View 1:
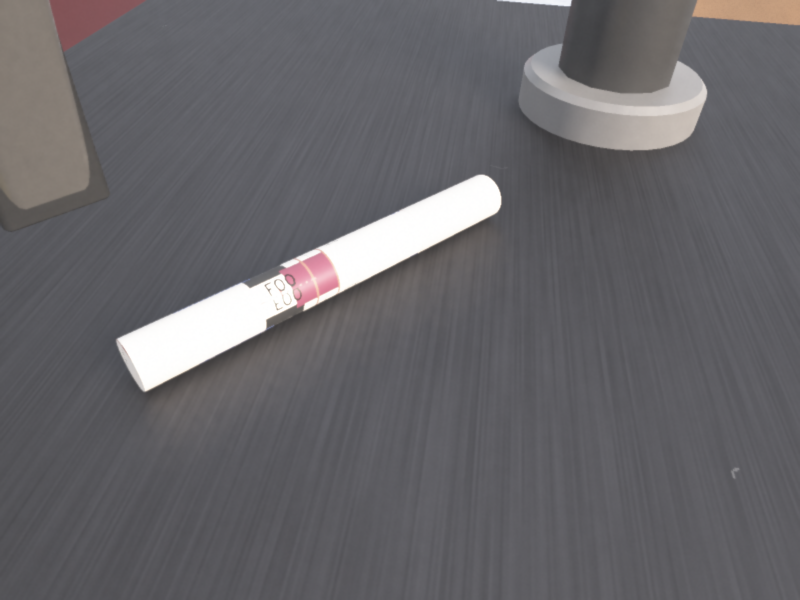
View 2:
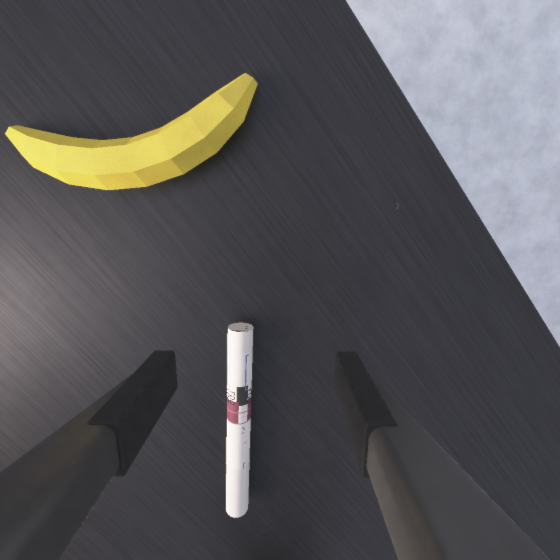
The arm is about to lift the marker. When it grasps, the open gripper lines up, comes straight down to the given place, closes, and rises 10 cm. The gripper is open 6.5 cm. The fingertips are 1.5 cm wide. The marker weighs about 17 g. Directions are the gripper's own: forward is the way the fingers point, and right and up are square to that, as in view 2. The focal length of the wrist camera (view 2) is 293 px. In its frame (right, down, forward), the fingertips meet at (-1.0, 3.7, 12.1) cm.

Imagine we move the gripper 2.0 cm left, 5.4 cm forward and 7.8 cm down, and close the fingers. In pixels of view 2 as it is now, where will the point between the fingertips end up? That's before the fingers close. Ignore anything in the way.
(233, 436)

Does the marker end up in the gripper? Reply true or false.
false

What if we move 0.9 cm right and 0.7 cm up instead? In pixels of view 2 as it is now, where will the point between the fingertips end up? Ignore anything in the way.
(277, 353)

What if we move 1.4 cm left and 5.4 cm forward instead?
(238, 323)

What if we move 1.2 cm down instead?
(256, 395)

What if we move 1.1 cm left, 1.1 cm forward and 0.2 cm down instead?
(233, 361)

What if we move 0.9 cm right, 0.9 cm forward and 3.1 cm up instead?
(277, 292)

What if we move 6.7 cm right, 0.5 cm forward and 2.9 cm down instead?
(406, 424)

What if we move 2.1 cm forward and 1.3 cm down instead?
(259, 372)

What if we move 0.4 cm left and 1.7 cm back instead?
(241, 393)
